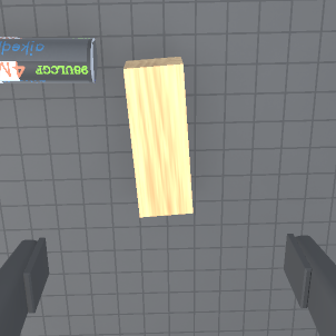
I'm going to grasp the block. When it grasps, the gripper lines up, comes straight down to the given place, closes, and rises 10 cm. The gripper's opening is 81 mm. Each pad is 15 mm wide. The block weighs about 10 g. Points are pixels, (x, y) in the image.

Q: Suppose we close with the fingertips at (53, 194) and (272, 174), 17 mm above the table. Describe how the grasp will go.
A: The fingers miss it, and close on air.
